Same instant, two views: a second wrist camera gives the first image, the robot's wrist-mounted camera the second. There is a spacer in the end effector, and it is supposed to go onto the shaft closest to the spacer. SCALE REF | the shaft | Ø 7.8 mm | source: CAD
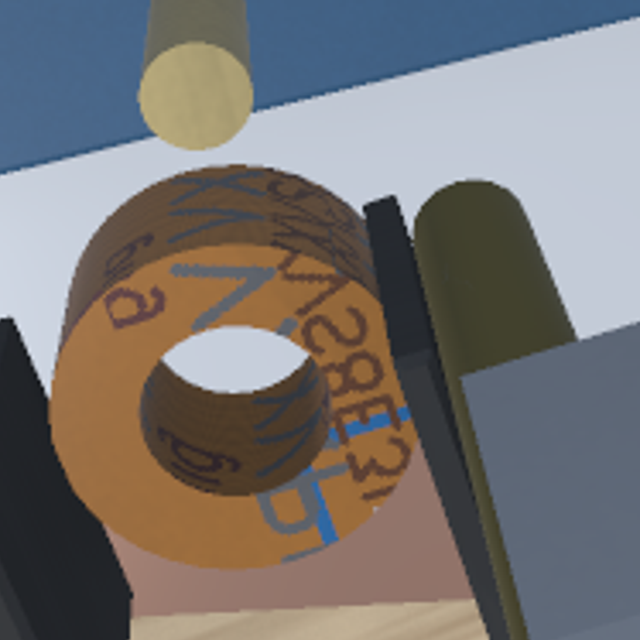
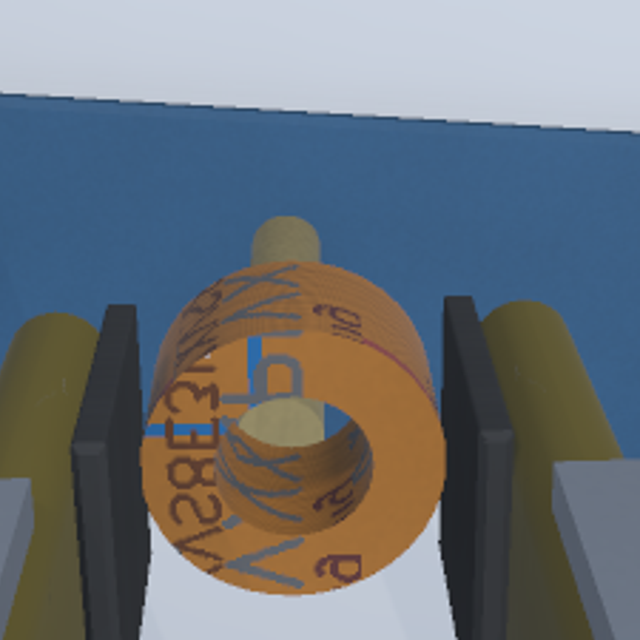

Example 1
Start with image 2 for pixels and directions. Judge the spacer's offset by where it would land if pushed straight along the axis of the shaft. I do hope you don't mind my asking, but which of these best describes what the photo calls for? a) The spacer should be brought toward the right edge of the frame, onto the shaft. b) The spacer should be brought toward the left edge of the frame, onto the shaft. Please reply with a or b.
b
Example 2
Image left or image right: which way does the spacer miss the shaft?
Image right
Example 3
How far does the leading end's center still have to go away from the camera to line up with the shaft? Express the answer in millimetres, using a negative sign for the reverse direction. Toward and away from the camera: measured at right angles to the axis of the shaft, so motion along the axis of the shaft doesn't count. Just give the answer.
11.6
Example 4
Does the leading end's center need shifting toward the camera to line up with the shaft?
no
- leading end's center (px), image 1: [234, 316]
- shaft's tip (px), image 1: [196, 97]
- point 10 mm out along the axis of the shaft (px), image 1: [195, 148]
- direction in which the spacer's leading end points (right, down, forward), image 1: [-0.04, -0.33, 0.94]
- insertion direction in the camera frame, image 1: [-0.05, -0.29, 0.95]
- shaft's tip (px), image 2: [280, 437]
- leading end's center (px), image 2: [292, 384]
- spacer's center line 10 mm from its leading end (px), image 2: [293, 454]
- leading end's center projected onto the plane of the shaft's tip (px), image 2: [293, 320]
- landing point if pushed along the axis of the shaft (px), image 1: [232, 250]
